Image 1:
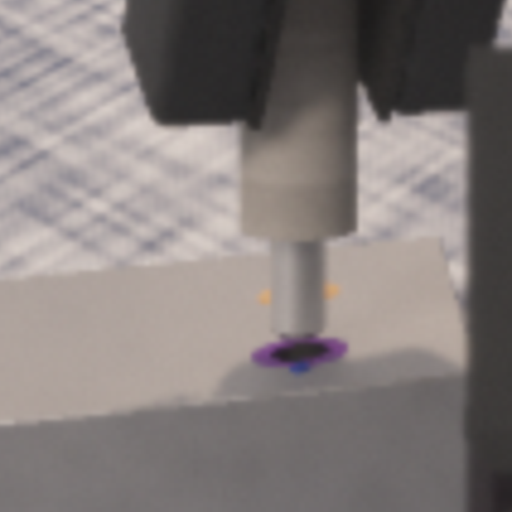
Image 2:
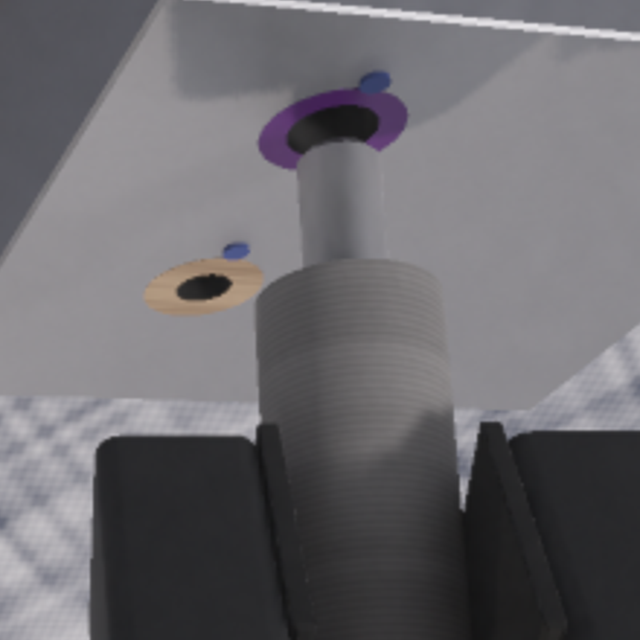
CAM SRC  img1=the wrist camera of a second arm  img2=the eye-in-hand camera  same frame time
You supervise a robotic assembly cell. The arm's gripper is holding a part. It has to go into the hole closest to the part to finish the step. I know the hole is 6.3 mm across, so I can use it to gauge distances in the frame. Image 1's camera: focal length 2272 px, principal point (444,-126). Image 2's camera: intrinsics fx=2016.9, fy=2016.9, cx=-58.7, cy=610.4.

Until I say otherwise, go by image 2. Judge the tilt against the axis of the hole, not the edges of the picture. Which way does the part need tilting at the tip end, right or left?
Left

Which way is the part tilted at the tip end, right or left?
Right
